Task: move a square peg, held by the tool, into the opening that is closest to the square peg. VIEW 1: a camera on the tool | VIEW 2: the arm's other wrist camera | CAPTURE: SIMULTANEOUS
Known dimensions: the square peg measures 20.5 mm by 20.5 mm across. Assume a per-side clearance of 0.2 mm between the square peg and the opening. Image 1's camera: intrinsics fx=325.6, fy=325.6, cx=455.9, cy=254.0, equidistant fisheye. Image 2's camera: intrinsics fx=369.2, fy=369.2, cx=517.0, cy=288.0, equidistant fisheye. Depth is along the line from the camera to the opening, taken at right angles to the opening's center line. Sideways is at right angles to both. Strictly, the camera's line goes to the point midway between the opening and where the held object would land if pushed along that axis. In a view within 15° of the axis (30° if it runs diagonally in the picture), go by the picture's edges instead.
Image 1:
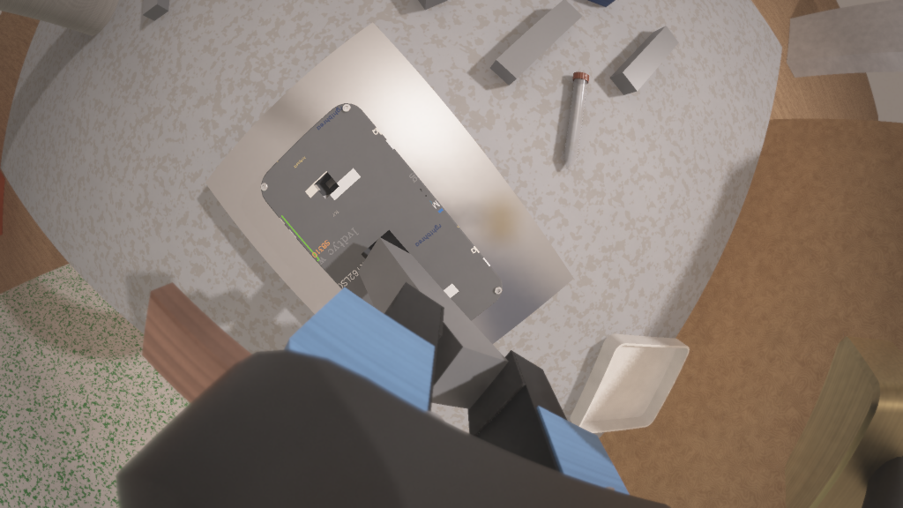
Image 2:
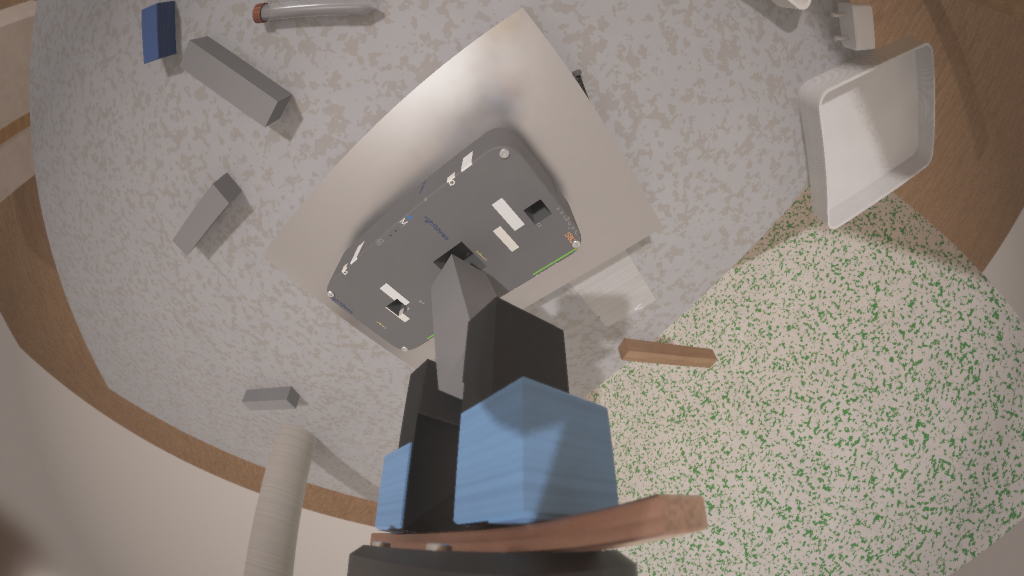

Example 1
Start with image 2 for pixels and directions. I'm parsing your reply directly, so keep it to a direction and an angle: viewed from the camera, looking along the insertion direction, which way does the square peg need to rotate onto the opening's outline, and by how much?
clockwise 16°

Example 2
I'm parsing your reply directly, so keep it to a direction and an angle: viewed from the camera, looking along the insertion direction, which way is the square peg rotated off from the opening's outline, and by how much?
counterclockwise 16°

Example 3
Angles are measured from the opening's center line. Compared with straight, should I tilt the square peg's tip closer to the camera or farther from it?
Closer to the camera.

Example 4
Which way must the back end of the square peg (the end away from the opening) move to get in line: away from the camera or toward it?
Away from the camera

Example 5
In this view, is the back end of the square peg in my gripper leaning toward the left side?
No

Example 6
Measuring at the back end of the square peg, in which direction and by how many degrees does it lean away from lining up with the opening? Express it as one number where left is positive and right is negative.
-7°
